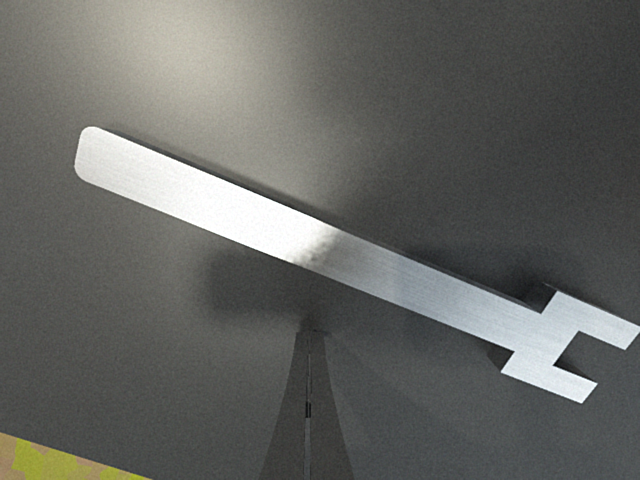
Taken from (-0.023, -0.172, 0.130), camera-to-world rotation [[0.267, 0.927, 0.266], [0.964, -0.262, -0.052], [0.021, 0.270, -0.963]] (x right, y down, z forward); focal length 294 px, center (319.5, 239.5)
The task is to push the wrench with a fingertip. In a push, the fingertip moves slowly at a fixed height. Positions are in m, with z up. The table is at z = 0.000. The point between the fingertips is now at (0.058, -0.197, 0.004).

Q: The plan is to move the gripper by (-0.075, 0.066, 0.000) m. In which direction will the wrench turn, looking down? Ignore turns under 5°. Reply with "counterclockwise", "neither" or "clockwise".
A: clockwise
